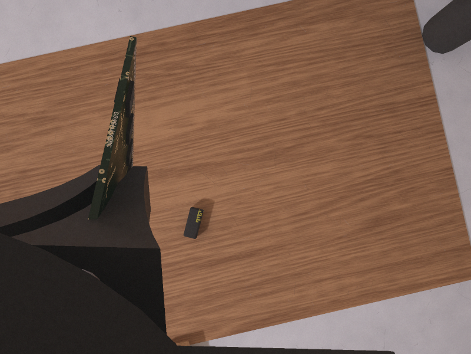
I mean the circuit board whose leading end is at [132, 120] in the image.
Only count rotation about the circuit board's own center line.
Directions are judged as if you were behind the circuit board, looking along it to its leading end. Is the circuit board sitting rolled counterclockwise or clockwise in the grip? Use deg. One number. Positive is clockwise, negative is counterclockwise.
+15
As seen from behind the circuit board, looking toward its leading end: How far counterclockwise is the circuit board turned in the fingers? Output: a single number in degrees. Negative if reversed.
-15
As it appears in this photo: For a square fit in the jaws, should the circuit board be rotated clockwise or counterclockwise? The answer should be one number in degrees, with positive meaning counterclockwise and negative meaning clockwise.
+15
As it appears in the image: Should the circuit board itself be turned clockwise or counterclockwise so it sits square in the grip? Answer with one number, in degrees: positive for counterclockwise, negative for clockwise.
+15
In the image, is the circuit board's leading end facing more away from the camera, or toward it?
away
